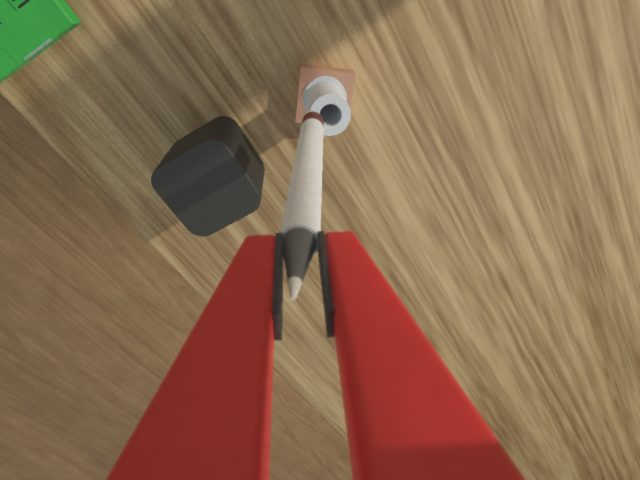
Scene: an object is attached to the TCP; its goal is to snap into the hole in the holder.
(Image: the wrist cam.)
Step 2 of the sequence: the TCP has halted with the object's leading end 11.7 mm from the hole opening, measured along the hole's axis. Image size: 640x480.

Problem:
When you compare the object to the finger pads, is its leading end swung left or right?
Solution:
Right
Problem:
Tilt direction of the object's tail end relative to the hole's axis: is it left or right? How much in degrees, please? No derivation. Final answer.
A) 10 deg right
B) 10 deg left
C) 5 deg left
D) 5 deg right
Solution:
C
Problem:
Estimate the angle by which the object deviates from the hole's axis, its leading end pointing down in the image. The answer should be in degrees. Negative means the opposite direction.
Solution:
0
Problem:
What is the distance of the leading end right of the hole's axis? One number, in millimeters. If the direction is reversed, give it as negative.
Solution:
-9
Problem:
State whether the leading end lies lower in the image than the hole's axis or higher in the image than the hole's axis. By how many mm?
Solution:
0 mm
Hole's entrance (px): (330, 115)
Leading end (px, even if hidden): (312, 121)
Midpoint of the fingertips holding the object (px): (300, 244)
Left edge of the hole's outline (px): (319, 115)
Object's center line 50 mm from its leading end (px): (308, 160)
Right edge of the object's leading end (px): (321, 121)
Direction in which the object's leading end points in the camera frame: [0.02, -0.51, 0.86]
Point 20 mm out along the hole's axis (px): (334, 127)
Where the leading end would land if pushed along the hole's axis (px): (311, 115)
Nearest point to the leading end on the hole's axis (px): (332, 122)
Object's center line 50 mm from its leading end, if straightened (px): (320, 160)
